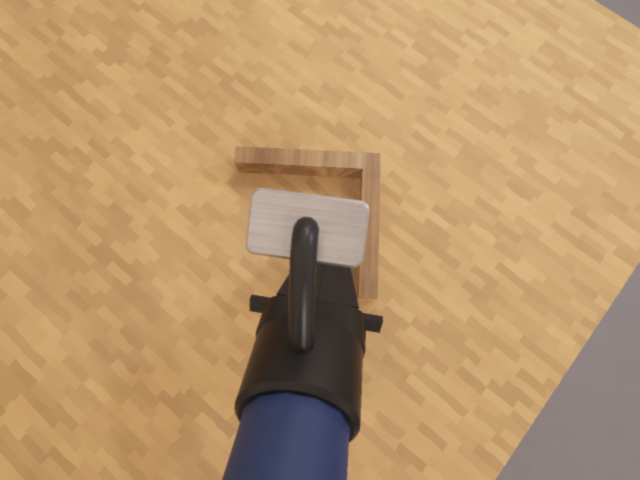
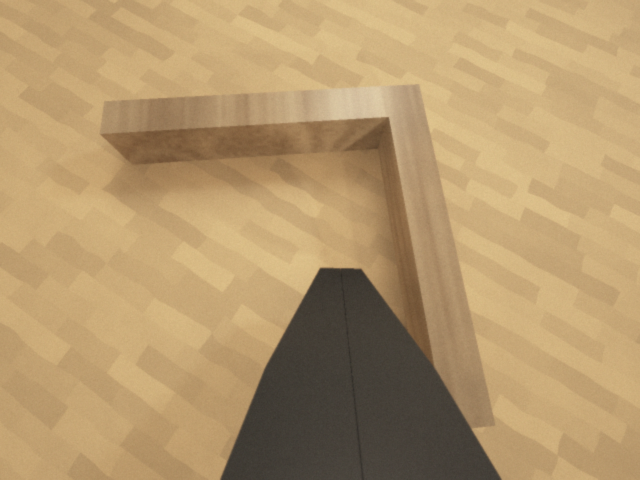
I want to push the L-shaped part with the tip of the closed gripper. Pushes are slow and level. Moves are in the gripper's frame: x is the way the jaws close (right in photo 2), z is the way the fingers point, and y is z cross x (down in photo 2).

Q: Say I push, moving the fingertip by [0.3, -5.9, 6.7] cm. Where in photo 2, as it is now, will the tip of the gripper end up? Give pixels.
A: [345, 91]

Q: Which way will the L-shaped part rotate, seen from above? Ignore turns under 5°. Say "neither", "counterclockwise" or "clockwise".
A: neither

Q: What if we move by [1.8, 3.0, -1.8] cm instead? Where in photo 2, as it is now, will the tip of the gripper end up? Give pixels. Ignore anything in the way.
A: [383, 374]

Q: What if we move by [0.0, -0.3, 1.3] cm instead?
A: [337, 256]

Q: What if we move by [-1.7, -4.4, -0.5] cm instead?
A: [290, 174]
